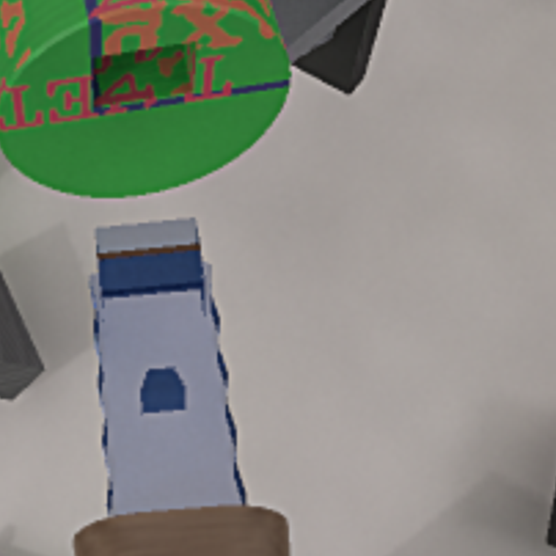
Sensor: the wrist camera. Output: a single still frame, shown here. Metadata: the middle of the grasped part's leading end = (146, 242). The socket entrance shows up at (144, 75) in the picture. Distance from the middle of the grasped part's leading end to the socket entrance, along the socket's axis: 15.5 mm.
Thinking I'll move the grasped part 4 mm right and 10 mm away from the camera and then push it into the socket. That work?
No. That move goes the wrong way. Swing the grasped part's tail end 5° right and 4° away from the camera, pivoting on its tip. Turn it 2° clockwise, as seen from its tail end. Shift the grasped part 4 mm right and 10 mm towards the camera. Then guide it straight in.
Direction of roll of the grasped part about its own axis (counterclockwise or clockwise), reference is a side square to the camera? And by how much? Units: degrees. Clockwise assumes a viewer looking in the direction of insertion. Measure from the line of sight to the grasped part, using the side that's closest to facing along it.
2° clockwise
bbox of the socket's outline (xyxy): [91, 41, 197, 107]
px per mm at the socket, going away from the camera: 5.7
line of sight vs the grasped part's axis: 55°
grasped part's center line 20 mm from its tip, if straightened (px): (181, 399)
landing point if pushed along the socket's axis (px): (122, 136)
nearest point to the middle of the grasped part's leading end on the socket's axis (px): (170, 185)
